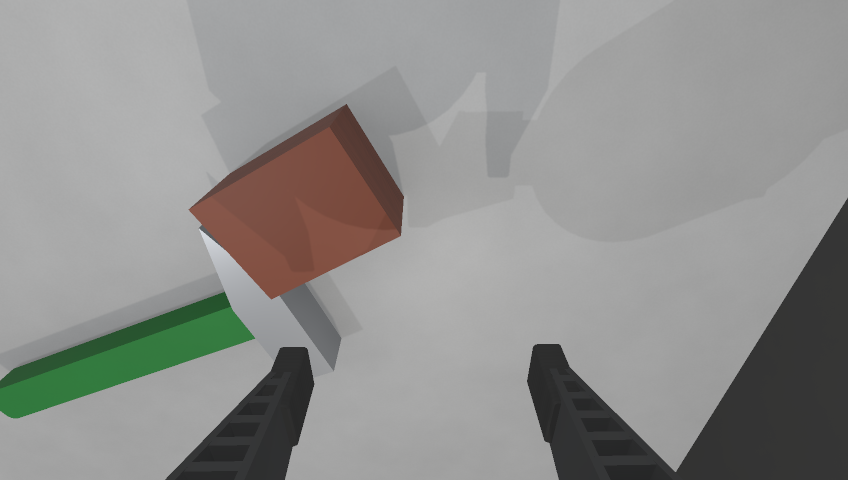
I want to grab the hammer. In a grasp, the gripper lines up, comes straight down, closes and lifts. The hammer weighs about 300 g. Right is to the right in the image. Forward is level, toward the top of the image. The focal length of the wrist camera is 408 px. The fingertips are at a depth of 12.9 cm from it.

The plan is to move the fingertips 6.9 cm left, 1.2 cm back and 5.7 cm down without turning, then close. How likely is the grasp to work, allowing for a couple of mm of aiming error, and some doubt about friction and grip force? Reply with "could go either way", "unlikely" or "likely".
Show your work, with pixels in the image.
Open fingertips: (190, 290) and (343, 288)
Their height above the table: 1.1 cm
Way in: clear.
The fingers overlap it by 1.1 cm from their tips.
Width at the pads: 2.6 cm
Once gripped, the pads press on it about 10° from head-on.
Weight: about 300 g
Center of mass: (263, 314), 1.4 cm horizontally from the middle of where it's gripped
The pads can hold that.
Answer: likely
